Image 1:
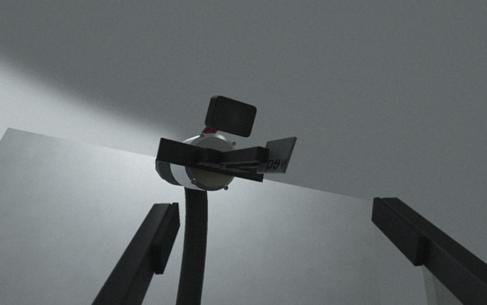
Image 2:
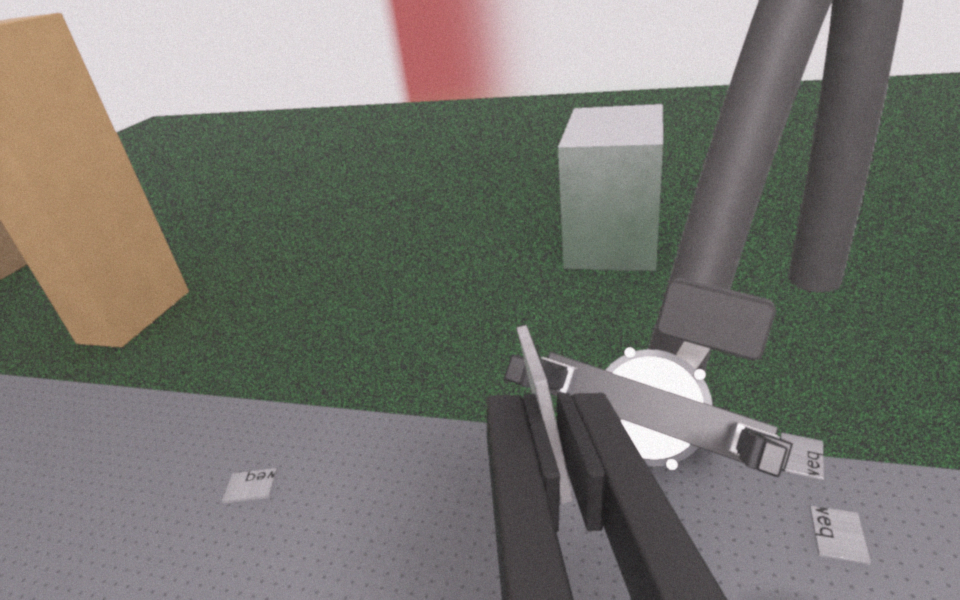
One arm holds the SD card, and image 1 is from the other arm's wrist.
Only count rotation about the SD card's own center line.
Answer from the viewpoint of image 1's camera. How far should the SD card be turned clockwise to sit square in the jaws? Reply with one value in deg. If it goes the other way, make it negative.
-13
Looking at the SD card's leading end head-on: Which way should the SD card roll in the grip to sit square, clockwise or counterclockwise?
Counterclockwise
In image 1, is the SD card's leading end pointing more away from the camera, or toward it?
Toward
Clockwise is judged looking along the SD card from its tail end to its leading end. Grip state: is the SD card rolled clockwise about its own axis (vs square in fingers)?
No
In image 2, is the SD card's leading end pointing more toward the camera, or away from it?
Away
